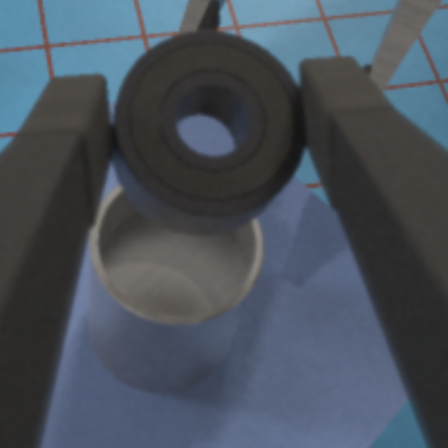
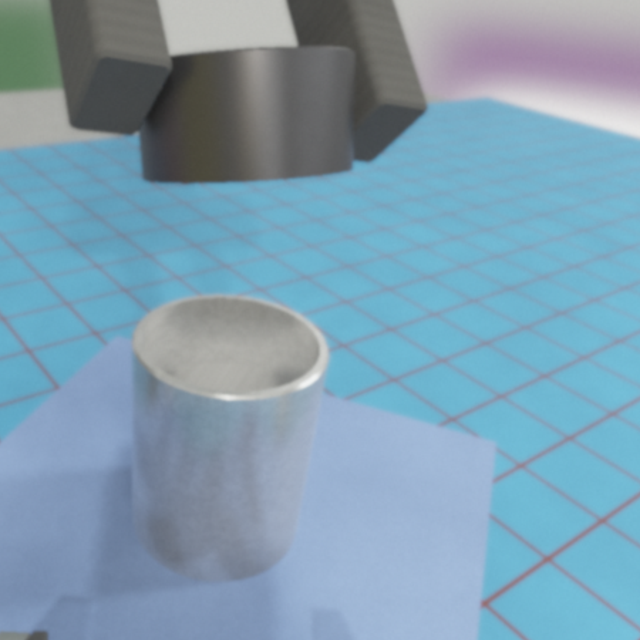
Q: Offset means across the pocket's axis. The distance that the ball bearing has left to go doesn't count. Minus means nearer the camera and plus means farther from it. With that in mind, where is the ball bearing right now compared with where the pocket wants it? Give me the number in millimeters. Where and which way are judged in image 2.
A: -2.9 mm
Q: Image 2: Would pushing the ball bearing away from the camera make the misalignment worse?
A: No
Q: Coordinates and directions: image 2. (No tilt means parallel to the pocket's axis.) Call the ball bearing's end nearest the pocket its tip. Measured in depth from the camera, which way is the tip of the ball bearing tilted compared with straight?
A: Toward the camera
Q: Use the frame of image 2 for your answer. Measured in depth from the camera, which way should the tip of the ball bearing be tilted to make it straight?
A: Away from the camera
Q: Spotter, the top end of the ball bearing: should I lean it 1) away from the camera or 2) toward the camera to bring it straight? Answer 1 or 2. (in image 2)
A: 2
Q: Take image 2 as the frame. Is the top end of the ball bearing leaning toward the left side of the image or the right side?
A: Left side
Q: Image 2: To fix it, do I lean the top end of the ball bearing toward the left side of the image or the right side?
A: Right side
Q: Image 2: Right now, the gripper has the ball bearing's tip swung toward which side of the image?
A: Right
